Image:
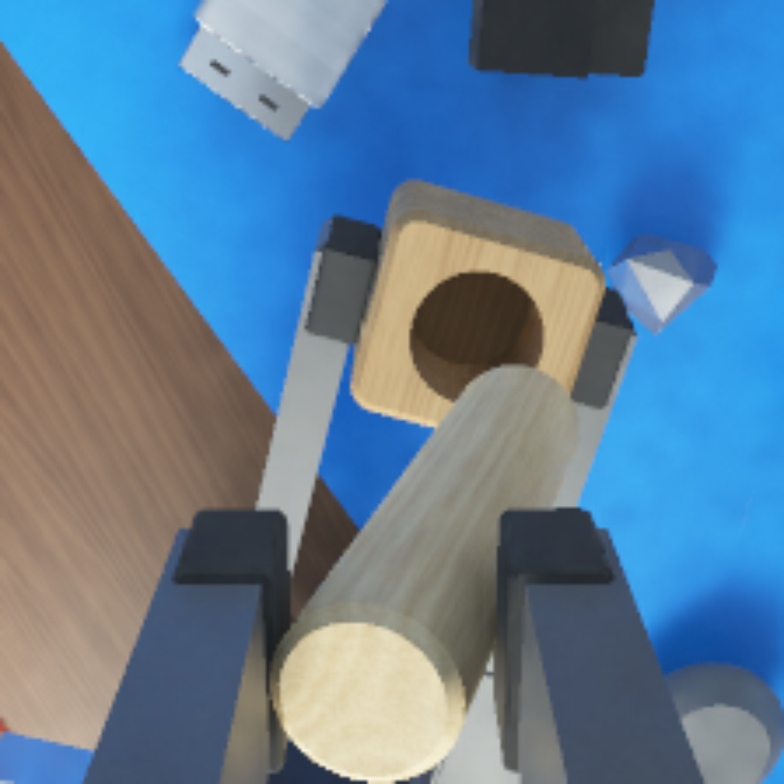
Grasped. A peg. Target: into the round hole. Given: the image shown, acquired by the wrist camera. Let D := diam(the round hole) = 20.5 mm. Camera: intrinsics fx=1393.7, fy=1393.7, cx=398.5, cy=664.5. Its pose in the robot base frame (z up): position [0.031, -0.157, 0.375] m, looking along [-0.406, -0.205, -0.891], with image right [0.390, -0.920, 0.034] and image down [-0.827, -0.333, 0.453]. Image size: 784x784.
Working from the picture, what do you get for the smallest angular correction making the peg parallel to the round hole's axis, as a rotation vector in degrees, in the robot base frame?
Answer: [13, 5, 0]
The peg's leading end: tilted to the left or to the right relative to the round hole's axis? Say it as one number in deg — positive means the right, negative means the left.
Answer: 14
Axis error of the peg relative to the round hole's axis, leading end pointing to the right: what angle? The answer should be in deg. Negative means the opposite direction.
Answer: 14
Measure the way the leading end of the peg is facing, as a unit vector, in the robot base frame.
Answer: [0.10, -0.25, -0.96]
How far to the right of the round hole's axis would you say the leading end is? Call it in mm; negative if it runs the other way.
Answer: 4
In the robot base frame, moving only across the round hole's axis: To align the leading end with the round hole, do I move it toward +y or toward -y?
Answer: +y
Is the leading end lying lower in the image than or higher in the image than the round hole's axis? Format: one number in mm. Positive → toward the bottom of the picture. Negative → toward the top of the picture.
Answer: 5
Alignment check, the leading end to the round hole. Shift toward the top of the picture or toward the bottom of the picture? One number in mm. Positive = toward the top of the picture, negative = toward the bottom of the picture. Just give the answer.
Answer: 5
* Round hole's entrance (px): [476, 339]
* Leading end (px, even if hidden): [517, 426]
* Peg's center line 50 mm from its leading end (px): [438, 565]
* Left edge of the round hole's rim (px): [409, 339]
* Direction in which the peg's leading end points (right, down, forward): [0.24, -0.44, 0.87]
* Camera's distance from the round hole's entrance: 21.7 cm
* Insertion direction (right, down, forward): [0.00, -0.45, 0.89]
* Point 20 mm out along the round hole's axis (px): [484, 374]
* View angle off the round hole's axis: 14°
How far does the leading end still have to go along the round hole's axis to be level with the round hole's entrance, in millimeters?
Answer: Hard to tell from nearly end-on: probably 22 to 45 mm. A look from the side would settle it.
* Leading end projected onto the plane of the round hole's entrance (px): [502, 371]
